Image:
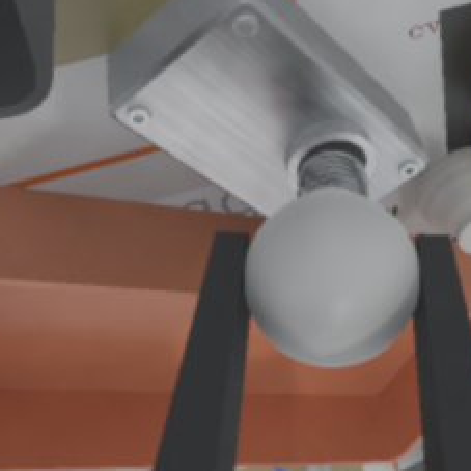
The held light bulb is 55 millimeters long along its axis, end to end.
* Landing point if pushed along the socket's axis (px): (325, 156)
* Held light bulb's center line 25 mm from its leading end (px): (332, 241)
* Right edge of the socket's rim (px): (366, 156)
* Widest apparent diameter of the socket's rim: 72 px
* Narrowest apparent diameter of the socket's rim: 50 px
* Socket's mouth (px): (332, 167)
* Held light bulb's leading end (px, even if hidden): (333, 180)
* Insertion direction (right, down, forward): [-0.22, -0.72, 0.66]
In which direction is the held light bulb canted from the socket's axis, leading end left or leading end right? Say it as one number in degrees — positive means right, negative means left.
9.1
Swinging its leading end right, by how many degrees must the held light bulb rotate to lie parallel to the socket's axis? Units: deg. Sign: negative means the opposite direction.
-9.1
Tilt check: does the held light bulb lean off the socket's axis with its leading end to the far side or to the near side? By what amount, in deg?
17.6° to the far side
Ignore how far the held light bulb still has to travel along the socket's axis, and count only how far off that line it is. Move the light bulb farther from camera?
Yes
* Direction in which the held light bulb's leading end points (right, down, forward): [0.01, -0.54, 0.84]
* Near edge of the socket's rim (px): (324, 142)
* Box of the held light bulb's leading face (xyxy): [300, 152, 365, 208]
